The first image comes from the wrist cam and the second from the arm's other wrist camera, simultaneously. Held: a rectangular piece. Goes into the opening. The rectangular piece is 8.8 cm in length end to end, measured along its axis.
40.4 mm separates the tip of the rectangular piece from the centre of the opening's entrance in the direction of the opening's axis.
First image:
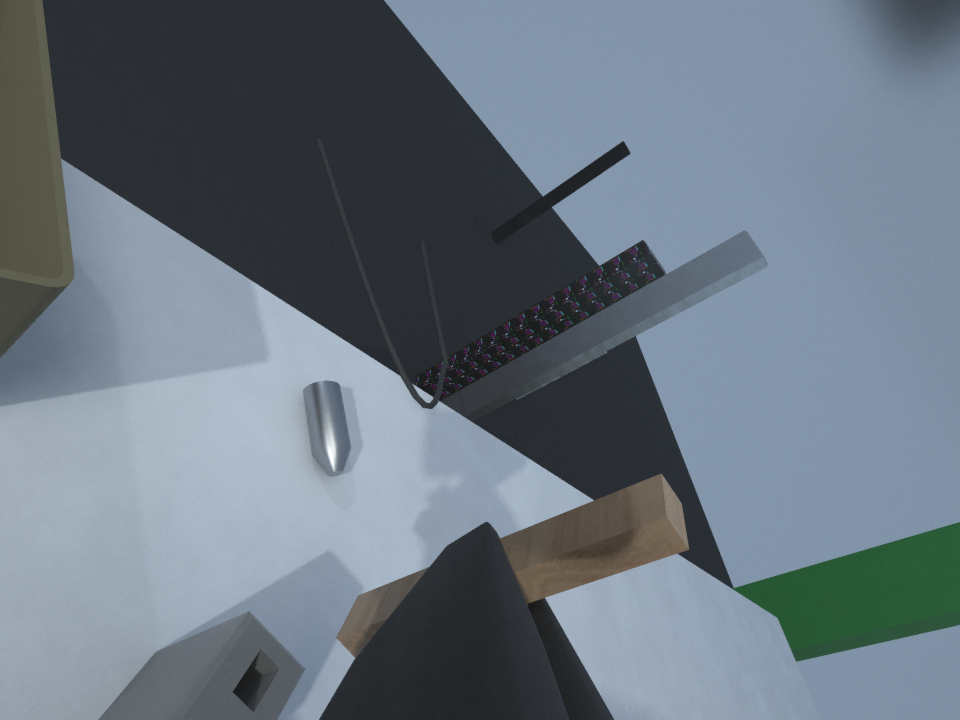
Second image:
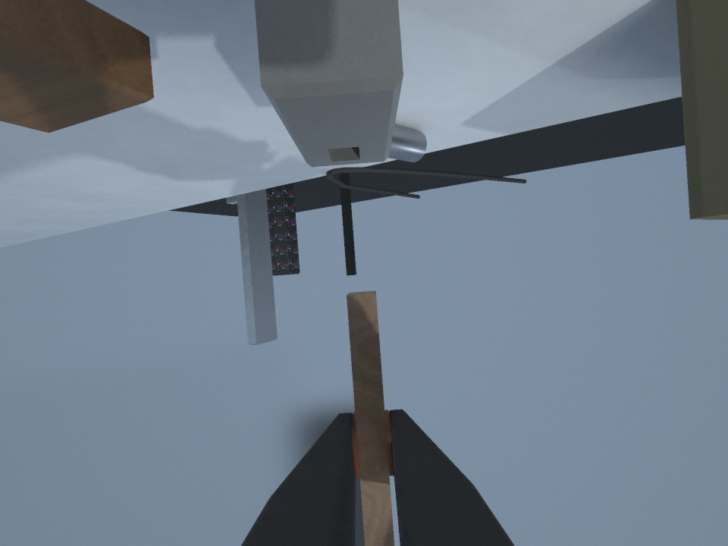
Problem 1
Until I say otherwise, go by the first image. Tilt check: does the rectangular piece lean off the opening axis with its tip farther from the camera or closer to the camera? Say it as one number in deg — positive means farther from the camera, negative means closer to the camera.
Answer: 0
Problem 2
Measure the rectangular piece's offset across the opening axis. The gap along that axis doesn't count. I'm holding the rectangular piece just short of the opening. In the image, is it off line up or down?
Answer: up
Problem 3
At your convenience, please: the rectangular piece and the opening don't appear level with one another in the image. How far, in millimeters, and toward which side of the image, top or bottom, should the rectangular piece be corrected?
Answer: Toward the bottom, 4 mm
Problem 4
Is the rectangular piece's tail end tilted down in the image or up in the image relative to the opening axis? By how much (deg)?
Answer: 0 deg
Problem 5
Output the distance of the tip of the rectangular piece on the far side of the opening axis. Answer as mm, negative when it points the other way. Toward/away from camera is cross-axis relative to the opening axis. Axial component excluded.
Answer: +2
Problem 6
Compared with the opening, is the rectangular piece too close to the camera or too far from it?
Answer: Too far
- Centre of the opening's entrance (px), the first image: [257, 679]
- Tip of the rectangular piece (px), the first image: [357, 626]
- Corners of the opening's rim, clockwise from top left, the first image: [260, 649], [279, 668], [253, 712], [232, 692]
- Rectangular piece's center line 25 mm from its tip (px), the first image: [429, 600]
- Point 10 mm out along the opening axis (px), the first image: [279, 671]
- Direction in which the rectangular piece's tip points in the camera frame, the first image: [-0.79, 0.46, 0.41]
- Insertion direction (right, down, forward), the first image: [-0.79, 0.46, 0.41]
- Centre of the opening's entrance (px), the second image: [344, 154]
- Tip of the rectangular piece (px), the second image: [361, 292]
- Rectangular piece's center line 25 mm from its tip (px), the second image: [367, 376]
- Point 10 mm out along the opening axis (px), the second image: [347, 189]
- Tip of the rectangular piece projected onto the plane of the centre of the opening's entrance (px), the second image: [351, 157]
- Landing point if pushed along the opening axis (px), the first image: [260, 662]
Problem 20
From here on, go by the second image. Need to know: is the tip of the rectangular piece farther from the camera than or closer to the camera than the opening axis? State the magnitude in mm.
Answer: 4 mm farther
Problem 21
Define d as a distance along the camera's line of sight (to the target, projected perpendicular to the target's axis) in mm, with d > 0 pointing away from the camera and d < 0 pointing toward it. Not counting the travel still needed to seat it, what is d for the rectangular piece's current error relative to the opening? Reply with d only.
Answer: 4
